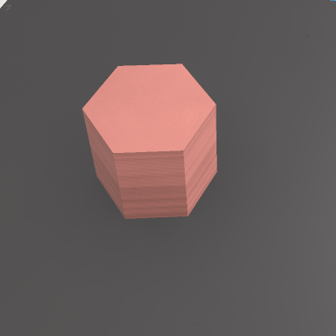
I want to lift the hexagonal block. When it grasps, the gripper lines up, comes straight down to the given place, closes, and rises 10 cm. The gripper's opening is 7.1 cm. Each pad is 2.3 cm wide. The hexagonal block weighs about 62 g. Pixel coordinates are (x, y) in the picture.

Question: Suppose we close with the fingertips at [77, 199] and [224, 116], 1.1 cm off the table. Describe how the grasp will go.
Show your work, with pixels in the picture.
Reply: Way in: clear.
The fingers overlap it by 3.1 cm from their tips.
Width at the pads: 4.4 cm
Once gripped, the pads press on it head-on.
Weight: about 62 g
Center of mass: [153, 142], 0.1 cm horizontally from the middle of where it's gripped
The pads can hold that.
Answer: It's held firmly, and lifts cleanly.
